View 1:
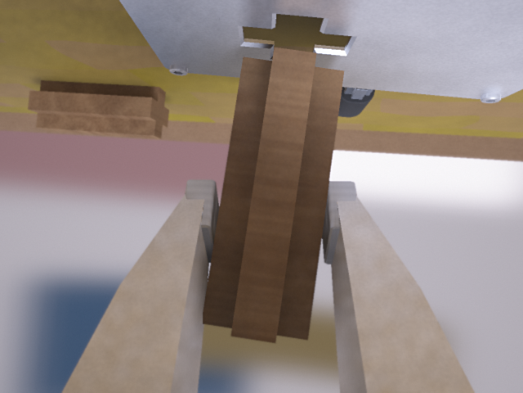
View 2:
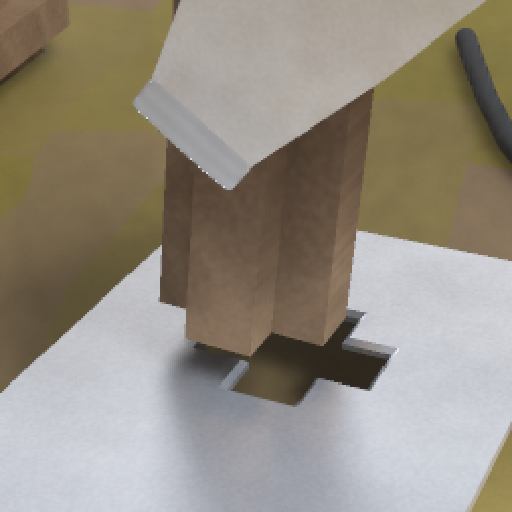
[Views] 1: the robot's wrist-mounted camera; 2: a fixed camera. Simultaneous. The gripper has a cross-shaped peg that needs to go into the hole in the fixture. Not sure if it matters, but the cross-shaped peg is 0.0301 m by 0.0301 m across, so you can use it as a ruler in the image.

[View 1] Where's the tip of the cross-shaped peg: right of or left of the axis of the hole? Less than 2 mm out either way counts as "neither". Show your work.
Tip at x=292, y=71, hole at x=295, y=41
Gap along the axis ≈ 6.1 mm
Pushed straight in, it lands at x=294, y=51
Its miss has a component of 0.3 px left
Scale that way ≈ 3.34 px/mm
Offset = 0.3 / 3.34 = 0.1 mm
Final answer: neither
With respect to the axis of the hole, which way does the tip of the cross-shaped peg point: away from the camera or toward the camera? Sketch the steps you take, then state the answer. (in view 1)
If it were straight, the cross-shaped peg would be seen about 72° from end-on
It's seen about 68° from end-on
Its rear end leans 72 - 68 = 4° toward the camera, so its tip points away from the camera
Final answer: Away
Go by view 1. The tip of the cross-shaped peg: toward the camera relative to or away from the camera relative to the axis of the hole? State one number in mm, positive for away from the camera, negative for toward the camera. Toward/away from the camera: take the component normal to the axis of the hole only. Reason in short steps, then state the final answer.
View 1: tip at x=292, y=71, hole at x=295, y=41
View 2: tip at x=253, y=308, hole at x=296, y=348
Let g be the gap along the axis, d the offset away from view 1's camera, and s the offset to the right in view 1
s ≈ -0.1 mm
In view 1 it looks 8.7 mm out along the axis: 0.93 g + 0.38 d = 8.7
In view 2 it looks -7.5 mm across the axis (right is positive): -0.94 d - 0.34 s = -7.5
Solving: g = 6.1 mm, d = 8.0 mm
Final answer: 8.0
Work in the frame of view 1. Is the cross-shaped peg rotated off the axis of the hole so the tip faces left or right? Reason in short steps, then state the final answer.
Tip at x=292, y=71
50 mm back along its center line: x=268, y=232
If it were straight, that would be at x=278, y=233
The difference has a component of 9.3 px left
At about 3.32 px/mm, that's 9.3 / 3.32 = 2.8 mm
Its rear end leans asin(2.8 / 50) = 3° that way, so its tip points right
Final answer: Right
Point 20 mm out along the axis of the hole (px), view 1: x=289, y=109
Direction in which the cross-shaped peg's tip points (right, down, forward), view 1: [0.15, -0.99, 0.09]
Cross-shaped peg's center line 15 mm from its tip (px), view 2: x=259, y=230
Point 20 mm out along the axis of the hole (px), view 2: x=297, y=245
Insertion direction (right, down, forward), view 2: [-0.02, 0.85, 0.53]
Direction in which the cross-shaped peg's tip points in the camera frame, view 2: [-0.09, 0.86, 0.50]
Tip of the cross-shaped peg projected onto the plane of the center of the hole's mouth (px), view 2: x=253, y=339
